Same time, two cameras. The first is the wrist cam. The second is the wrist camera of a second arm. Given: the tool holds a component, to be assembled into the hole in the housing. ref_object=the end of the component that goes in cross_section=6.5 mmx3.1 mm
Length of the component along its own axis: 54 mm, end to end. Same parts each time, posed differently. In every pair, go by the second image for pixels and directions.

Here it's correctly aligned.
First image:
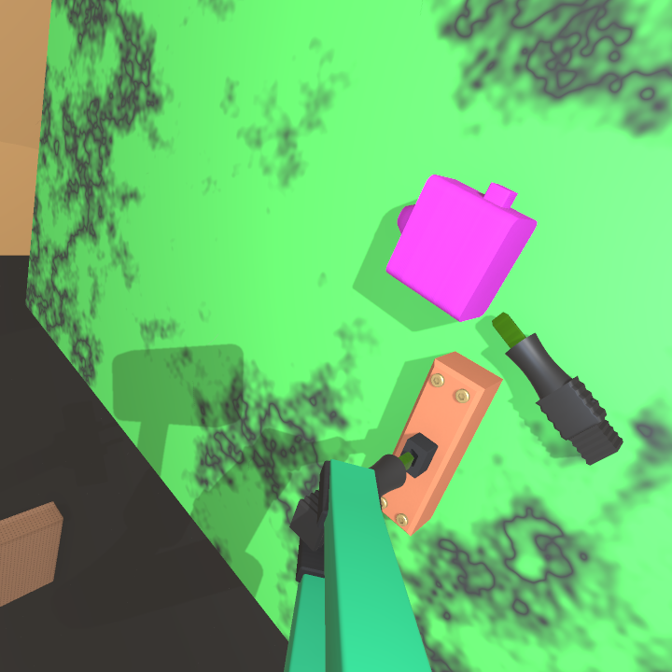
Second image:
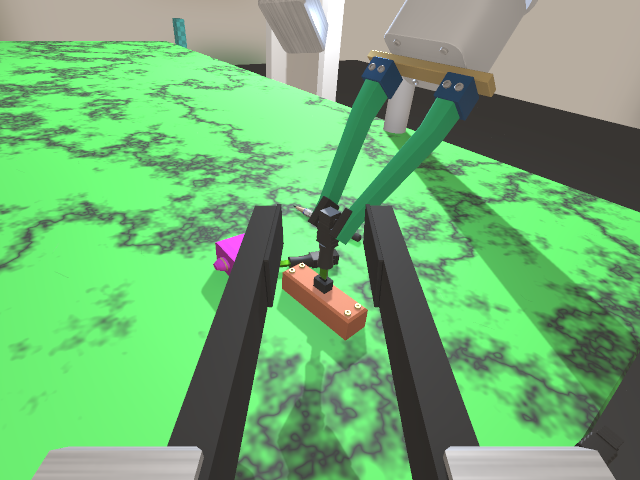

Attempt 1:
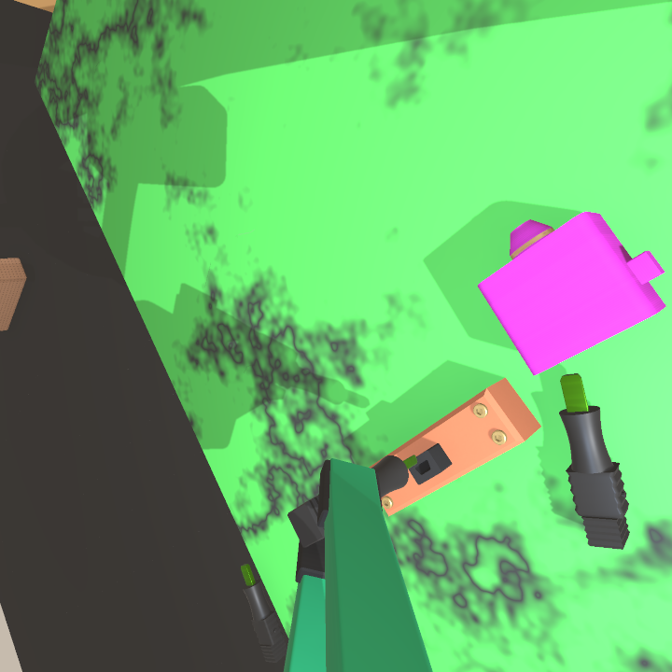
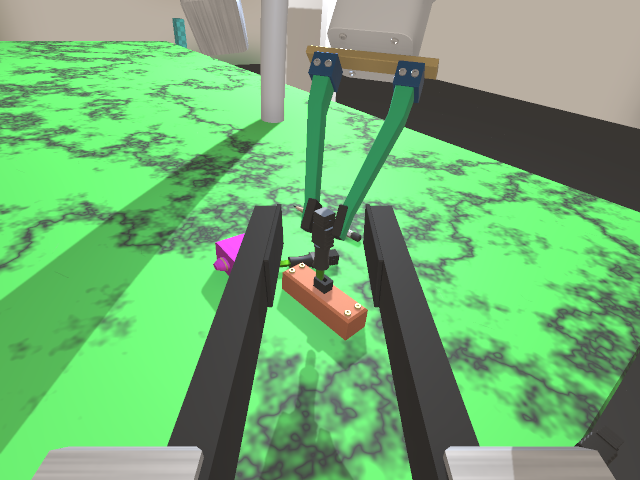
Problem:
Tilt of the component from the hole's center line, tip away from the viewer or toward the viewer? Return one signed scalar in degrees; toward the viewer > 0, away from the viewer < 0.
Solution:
-1
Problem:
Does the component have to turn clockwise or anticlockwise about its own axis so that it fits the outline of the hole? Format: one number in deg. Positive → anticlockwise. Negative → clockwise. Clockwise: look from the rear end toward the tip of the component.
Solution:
2
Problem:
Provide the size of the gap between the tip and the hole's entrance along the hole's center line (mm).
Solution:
2.8 mm
